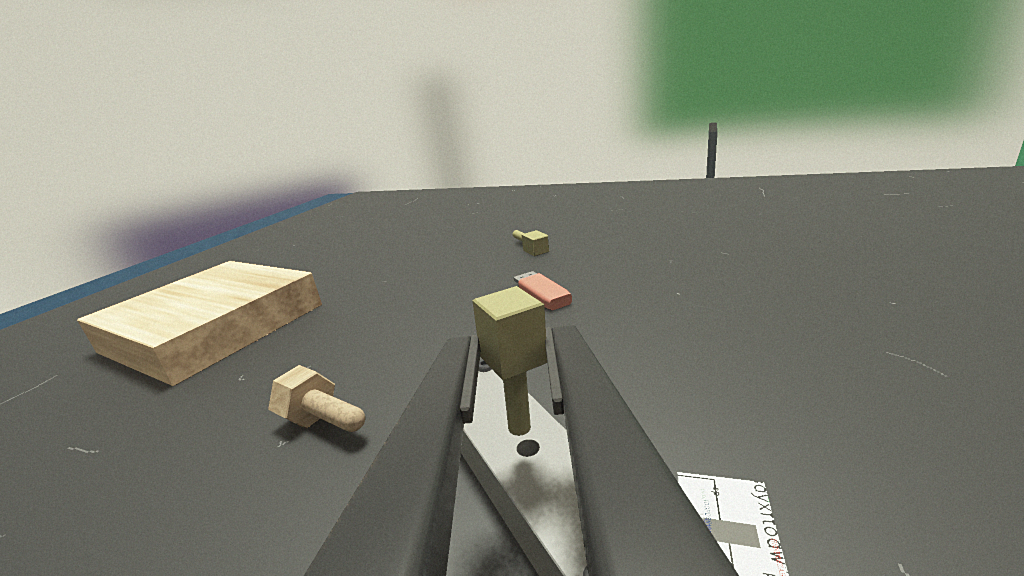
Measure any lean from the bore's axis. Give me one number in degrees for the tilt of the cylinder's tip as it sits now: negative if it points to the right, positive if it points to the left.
+2°

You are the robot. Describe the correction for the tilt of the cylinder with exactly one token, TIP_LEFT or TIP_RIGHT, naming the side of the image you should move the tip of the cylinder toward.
TIP_RIGHT

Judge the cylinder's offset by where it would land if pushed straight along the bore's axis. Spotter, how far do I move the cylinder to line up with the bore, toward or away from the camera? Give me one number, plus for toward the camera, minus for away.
-4 mm

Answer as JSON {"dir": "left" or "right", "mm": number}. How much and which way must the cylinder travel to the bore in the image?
{"dir": "right", "mm": 2}

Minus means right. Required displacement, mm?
-2 mm
